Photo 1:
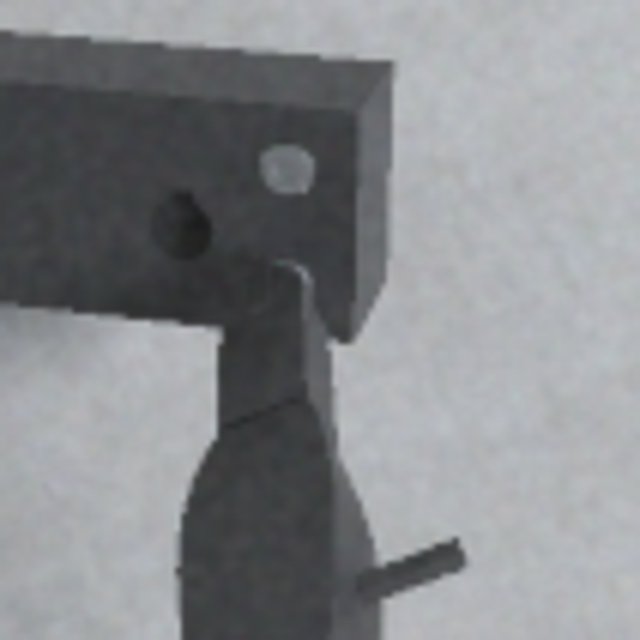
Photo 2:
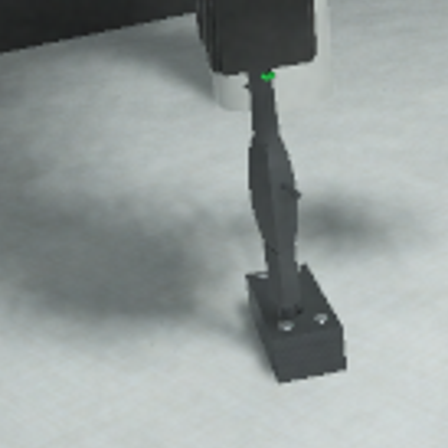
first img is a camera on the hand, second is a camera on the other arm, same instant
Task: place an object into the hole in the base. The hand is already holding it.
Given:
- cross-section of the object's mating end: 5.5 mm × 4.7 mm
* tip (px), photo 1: (274, 290)
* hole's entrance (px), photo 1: (181, 229)
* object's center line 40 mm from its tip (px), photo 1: (280, 566)
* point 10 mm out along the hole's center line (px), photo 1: (143, 275)
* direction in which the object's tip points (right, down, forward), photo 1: [0.00, -0.43, 0.90]
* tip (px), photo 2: (287, 315)
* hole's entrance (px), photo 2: (292, 312)
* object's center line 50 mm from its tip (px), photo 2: (269, 162)
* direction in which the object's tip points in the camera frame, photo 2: [0.03, 0.80, 0.60]
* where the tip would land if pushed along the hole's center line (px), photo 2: (288, 327)
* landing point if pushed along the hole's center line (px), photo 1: (285, 273)
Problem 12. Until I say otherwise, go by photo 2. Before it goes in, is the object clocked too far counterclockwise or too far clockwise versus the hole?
counterclockwise
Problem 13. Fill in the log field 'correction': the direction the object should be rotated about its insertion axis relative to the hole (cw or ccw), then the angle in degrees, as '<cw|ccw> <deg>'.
cw 24
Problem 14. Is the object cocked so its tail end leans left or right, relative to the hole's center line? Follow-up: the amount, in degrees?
0 degrees
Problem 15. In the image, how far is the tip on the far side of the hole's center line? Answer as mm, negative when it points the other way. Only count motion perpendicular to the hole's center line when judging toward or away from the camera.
-9.1
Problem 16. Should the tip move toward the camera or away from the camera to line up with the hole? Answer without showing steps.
away
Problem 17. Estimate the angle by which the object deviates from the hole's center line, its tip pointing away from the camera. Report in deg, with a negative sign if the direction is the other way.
15
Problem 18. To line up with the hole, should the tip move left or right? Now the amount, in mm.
right, 1.6 mm
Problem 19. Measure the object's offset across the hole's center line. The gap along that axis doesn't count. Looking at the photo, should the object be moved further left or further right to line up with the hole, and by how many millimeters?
Further right, 1.6 mm
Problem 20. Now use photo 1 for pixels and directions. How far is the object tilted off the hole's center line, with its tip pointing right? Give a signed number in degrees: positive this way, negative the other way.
-15
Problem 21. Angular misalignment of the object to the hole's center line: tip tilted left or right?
left
